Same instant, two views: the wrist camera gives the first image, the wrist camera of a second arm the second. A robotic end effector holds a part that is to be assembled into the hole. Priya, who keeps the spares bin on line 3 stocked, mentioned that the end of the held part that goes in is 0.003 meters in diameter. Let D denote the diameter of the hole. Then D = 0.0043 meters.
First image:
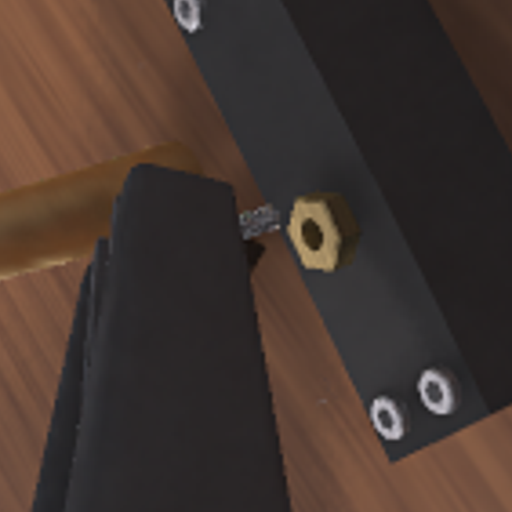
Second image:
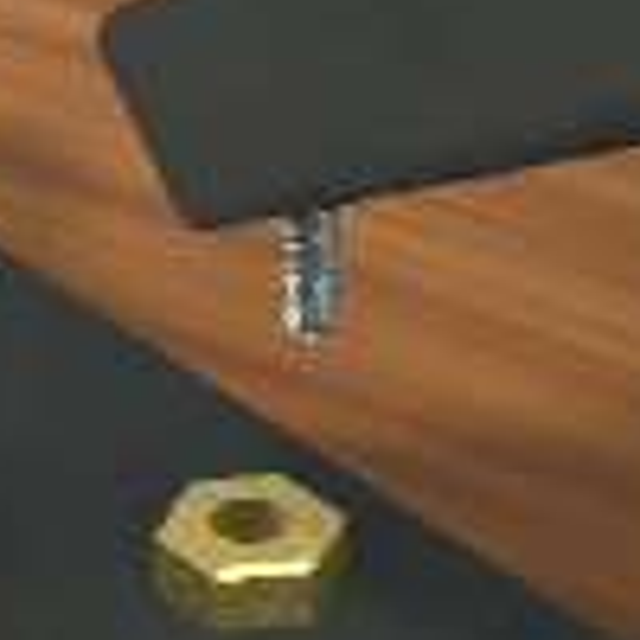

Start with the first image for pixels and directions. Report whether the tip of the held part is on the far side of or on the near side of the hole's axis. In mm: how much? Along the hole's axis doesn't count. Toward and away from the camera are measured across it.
5 mm to the near side
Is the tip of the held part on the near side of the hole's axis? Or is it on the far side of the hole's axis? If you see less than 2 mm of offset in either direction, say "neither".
Near side
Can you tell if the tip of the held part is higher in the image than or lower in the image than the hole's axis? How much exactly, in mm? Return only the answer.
4 mm higher
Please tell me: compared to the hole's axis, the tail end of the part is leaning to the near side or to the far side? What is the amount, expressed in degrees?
1.1° to the far side
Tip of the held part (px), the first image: (272, 217)
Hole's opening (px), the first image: (311, 234)
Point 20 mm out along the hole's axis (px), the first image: (182, 276)
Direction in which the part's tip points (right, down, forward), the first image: [0.84, -0.26, 0.48]
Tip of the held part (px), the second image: (311, 322)
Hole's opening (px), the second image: (249, 520)
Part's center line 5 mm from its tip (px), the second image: (311, 241)
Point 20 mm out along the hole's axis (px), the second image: (249, 190)
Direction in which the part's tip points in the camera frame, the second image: [0.04, 0.85, 0.53]
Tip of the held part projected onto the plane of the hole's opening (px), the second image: (309, 463)
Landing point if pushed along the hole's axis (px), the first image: (328, 199)
